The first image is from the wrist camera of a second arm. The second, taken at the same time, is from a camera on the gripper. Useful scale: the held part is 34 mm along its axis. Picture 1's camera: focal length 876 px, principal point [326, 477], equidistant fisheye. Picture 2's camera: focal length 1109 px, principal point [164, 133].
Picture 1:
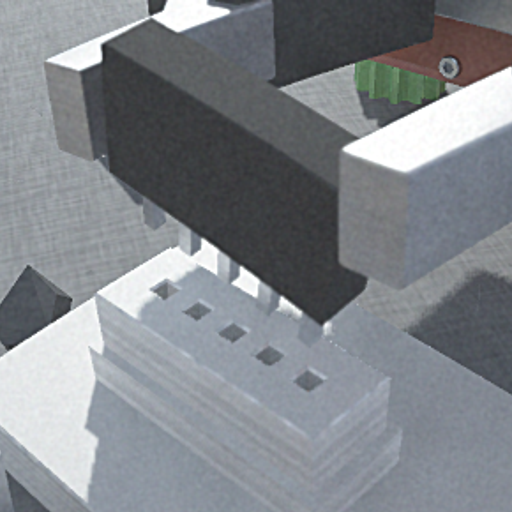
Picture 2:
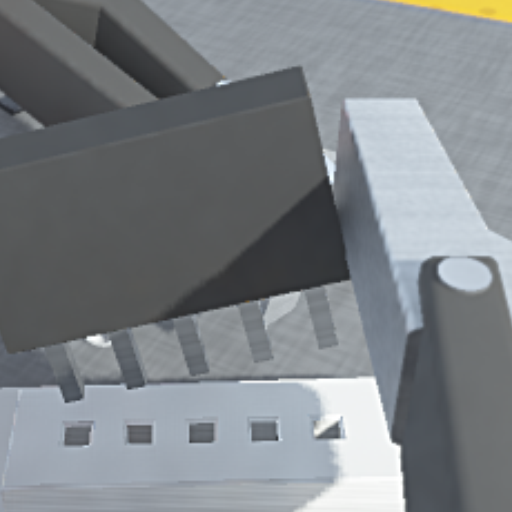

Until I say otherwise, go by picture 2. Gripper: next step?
Tilt the held part's top 12 degrees right and 6 degrees to the near side, pivoting on its lower end. Then guide it straight in.
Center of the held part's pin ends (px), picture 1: [228, 277]
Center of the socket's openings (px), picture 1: [232, 330]
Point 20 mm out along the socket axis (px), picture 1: [226, 224]
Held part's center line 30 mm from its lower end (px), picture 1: [237, 121]
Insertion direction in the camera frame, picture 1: [-0.03, 0.63, 0.77]
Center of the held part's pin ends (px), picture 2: [199, 368]
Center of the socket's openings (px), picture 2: [201, 430]
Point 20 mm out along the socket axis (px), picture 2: [195, 308]
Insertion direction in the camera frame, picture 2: [0.06, 0.86, 0.51]
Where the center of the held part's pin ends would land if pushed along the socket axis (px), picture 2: [202, 430]
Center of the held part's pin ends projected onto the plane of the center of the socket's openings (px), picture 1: [231, 330]
